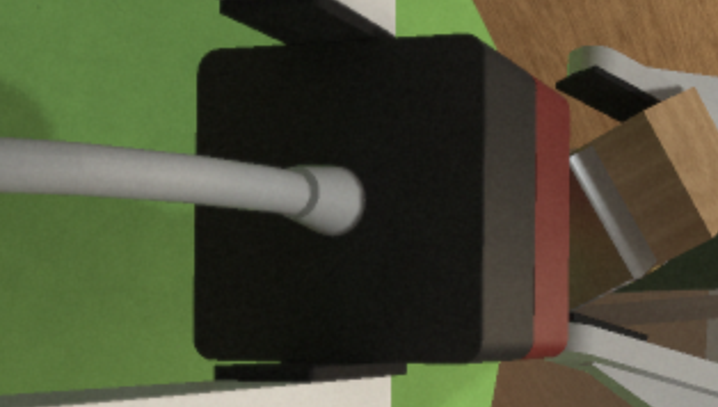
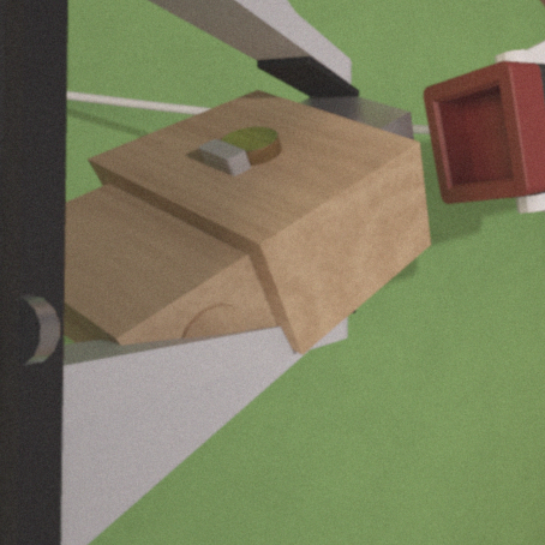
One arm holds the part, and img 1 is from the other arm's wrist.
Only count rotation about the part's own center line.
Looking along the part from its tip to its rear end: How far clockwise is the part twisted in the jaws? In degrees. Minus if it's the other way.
-24
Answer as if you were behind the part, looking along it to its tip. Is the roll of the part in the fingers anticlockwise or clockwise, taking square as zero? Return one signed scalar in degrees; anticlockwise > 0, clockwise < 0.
-24
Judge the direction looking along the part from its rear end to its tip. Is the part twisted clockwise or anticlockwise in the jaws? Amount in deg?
clockwise, 24°
